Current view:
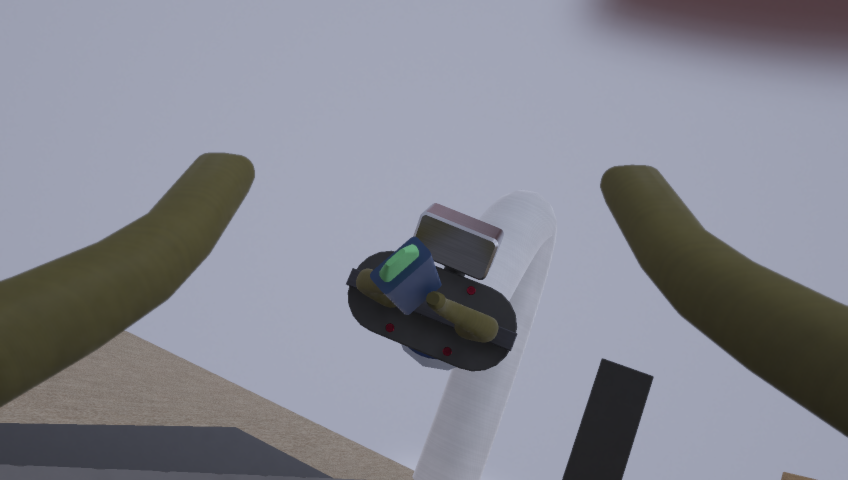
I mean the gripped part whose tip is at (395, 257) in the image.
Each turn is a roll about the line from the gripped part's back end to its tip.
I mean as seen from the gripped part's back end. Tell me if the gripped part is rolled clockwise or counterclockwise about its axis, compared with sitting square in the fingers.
Counterclockwise
